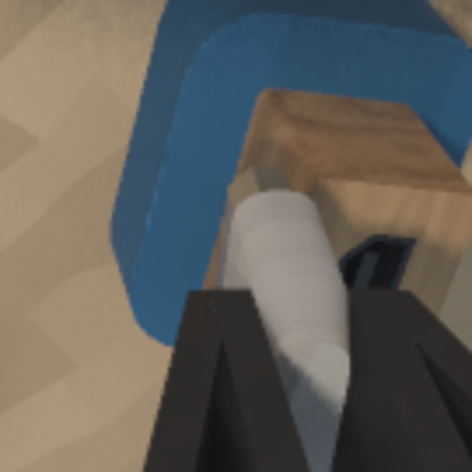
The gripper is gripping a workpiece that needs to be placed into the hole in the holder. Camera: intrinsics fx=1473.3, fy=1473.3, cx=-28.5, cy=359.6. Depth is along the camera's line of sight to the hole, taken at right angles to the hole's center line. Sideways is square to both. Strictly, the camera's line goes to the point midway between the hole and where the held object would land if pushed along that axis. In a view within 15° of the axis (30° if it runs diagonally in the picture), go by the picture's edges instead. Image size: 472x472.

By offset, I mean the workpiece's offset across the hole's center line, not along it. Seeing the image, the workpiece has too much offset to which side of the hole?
The left

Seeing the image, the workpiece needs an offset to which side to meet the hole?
The right

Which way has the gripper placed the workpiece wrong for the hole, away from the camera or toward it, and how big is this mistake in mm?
Toward the camera, 13.4 mm.

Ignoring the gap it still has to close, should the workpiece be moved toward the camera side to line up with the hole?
No

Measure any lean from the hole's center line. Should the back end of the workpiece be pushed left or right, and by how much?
Right, 5°

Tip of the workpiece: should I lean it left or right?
Left.

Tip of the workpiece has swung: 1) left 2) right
2

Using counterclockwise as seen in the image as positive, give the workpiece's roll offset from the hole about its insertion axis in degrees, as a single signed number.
9

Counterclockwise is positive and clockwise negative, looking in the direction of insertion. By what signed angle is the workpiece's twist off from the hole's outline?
+9°

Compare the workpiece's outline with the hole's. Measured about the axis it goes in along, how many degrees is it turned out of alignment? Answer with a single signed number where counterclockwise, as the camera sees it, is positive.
+9 degrees
